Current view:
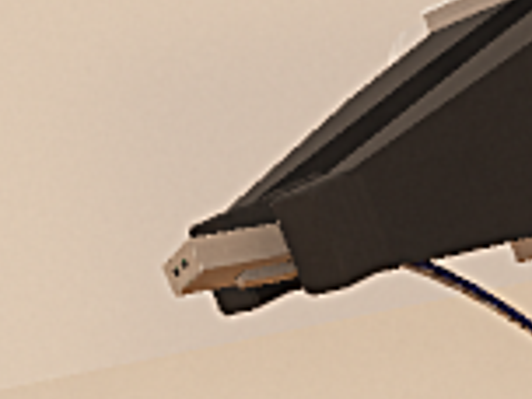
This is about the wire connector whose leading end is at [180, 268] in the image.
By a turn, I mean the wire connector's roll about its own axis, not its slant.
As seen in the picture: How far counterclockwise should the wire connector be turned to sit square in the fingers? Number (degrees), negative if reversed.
-19.3

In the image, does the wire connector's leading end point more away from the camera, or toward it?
Toward

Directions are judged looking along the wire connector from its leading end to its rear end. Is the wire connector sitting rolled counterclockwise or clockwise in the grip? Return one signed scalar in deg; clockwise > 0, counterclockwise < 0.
-19.3
